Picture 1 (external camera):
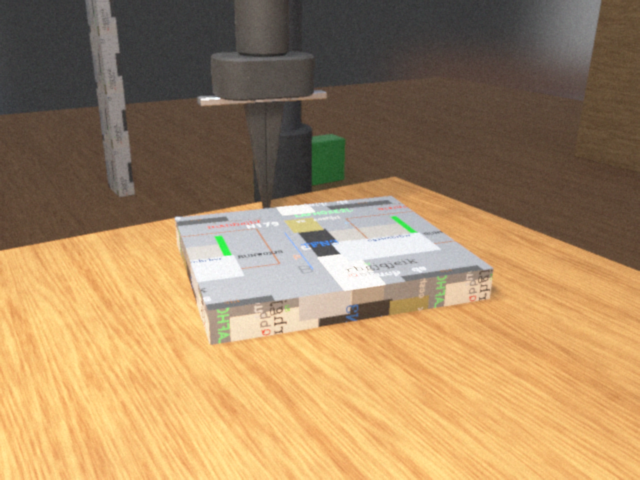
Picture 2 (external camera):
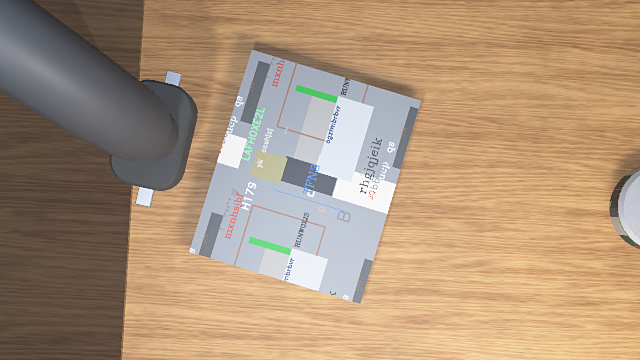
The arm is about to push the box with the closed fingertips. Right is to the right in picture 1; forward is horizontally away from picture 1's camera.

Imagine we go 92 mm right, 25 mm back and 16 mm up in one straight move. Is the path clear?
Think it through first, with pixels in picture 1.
Path of the gripper's tip: (266, 210) to (360, 204)
Height above the table: 7 mm to 24 mm
After 71 mm, a finger hits the box at (334, 201).
Answer: No
